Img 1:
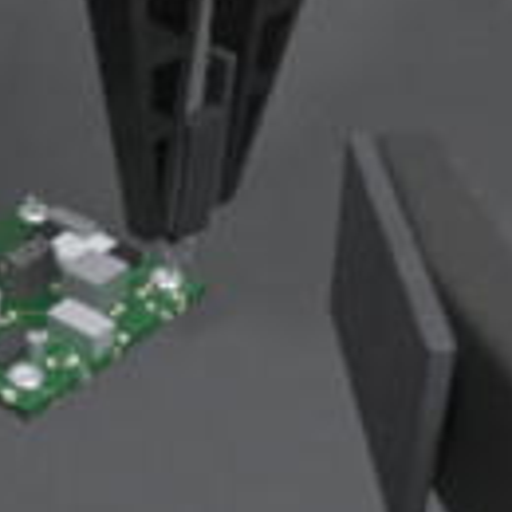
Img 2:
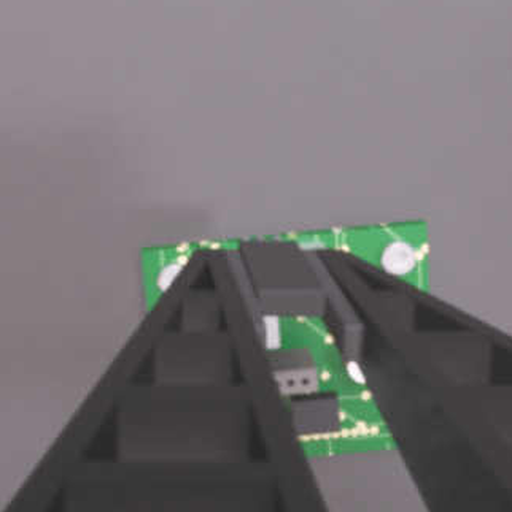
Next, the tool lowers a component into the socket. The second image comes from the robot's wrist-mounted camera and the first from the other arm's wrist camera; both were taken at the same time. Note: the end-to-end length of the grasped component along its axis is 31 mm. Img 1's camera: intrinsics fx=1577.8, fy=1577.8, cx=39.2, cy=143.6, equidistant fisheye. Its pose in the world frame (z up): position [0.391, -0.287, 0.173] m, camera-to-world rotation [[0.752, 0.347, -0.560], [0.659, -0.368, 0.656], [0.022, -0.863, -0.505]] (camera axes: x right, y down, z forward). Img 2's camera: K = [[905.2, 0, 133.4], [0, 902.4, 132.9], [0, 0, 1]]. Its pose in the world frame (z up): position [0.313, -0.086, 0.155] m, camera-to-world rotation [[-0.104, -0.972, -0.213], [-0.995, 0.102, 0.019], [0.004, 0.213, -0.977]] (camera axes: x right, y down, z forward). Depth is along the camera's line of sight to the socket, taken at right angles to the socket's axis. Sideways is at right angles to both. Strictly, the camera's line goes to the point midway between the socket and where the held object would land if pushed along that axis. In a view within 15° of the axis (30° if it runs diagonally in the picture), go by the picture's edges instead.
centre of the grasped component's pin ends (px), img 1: (177, 268)
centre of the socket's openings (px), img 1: (30, 249)
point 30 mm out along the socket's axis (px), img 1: (34, 105)
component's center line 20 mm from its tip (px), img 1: (192, 171)
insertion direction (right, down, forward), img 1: [-0.02, 0.86, 0.51]
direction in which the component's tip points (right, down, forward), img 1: [-0.07, 0.84, 0.53]
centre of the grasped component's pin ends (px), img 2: (260, 237)
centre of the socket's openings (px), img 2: (290, 383)
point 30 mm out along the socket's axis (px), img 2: (327, 486)
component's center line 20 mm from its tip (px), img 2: (278, 276)
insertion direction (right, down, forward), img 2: [0.00, -0.21, 0.98]
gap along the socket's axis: 8 mm
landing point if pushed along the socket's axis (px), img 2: (253, 222)
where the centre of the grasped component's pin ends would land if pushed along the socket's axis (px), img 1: (174, 304)
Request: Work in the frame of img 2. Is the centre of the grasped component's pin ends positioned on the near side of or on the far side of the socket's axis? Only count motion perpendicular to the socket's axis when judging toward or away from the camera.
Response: near side
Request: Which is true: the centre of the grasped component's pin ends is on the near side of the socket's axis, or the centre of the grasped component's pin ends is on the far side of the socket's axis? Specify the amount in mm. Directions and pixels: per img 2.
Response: near side, 30 mm
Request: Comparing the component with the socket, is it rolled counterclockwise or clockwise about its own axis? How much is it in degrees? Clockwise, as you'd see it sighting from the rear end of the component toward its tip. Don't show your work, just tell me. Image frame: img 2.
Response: clockwise, 6°
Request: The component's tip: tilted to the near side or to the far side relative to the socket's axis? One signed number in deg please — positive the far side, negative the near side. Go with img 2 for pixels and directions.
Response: +4
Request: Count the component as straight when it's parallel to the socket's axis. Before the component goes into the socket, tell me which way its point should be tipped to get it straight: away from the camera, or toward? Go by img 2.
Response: Toward
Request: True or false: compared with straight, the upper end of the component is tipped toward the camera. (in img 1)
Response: True
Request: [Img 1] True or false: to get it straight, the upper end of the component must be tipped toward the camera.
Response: False
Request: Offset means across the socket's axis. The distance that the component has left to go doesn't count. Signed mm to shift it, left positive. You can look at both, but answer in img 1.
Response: 26 mm
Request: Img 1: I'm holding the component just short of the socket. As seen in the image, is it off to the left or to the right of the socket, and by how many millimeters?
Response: To the right, 26 mm
